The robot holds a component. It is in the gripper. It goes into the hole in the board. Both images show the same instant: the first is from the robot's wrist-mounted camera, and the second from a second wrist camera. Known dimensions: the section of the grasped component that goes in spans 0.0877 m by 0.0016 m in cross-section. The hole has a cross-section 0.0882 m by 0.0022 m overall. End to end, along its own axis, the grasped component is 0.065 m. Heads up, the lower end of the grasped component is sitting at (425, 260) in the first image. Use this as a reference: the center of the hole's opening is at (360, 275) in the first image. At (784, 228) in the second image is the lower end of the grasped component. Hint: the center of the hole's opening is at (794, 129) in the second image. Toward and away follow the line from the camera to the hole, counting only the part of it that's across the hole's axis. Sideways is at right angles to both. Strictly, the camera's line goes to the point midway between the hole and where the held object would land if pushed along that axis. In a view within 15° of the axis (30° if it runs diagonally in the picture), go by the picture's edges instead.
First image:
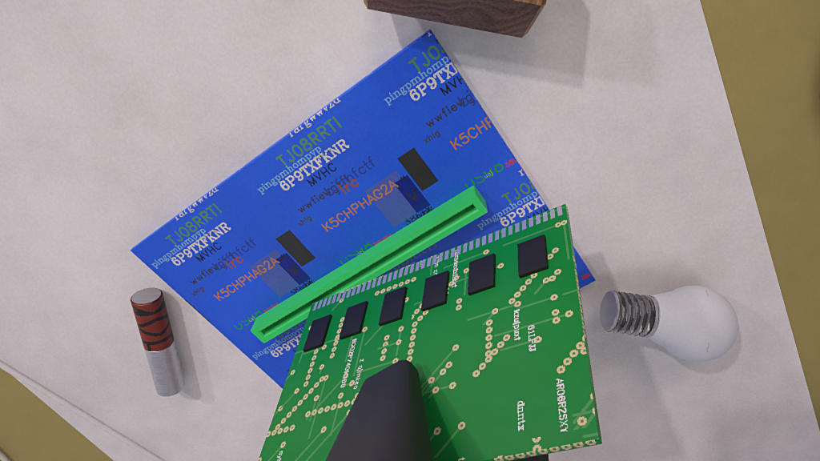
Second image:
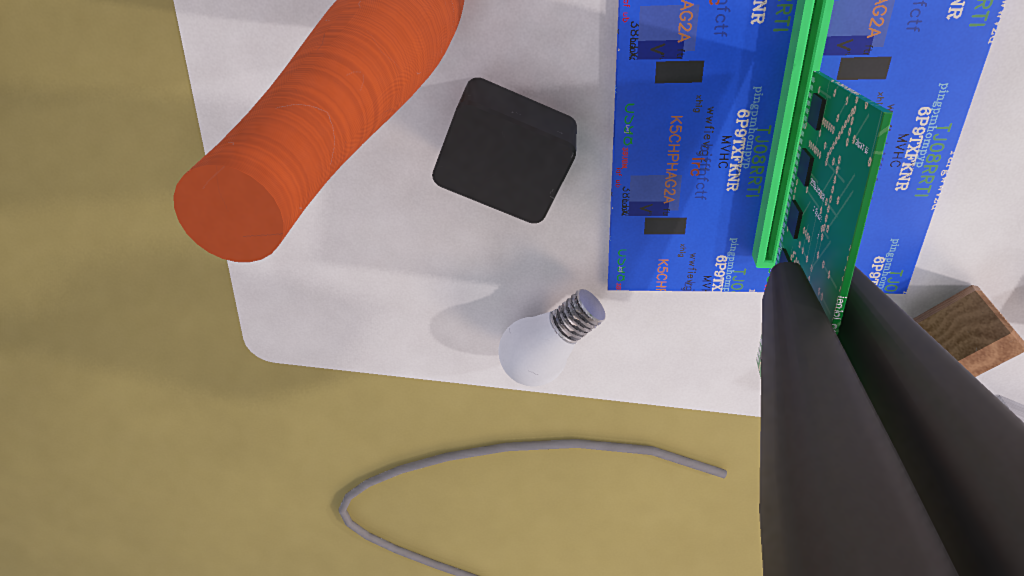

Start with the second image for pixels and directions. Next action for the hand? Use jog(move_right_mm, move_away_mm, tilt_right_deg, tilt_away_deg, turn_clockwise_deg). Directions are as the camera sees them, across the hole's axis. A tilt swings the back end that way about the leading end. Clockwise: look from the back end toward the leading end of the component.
jog(14.7, -20.5, -1, 13, -3)
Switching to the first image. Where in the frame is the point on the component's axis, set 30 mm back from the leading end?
(412, 342)
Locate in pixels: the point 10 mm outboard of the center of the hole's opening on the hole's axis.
(356, 293)
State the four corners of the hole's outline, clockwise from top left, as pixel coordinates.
(263, 330), (468, 207), (472, 212), (267, 334)
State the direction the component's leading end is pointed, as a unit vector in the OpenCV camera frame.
[0.13, -0.65, 0.75]
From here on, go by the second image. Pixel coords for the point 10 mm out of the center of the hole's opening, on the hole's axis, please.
(803, 143)
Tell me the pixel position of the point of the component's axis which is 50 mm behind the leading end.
(819, 299)
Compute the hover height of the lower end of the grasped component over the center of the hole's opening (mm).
12 mm
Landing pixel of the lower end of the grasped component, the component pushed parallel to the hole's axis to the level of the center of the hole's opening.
(775, 208)
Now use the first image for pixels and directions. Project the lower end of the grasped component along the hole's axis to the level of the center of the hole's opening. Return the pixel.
(425, 240)
